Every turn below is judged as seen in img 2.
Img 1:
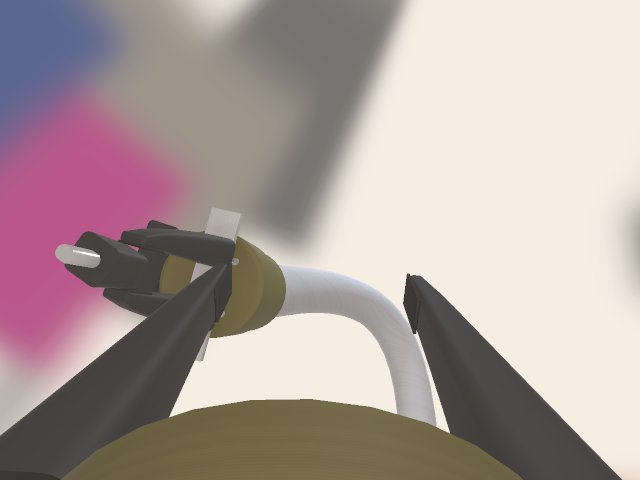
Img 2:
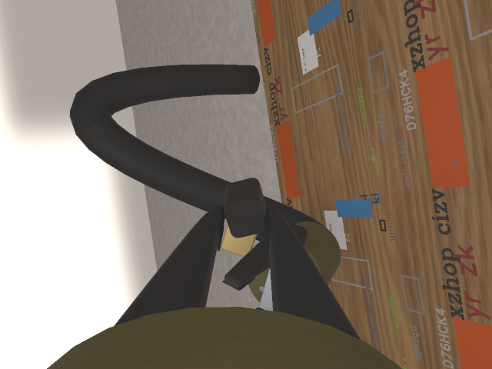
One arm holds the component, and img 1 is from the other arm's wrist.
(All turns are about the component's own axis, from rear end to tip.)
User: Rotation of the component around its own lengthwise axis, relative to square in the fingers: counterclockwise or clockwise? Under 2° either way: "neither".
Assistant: counterclockwise

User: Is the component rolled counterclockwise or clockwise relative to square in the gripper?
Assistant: counterclockwise

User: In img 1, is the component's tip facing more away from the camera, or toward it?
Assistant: toward

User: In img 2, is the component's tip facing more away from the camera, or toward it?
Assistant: away
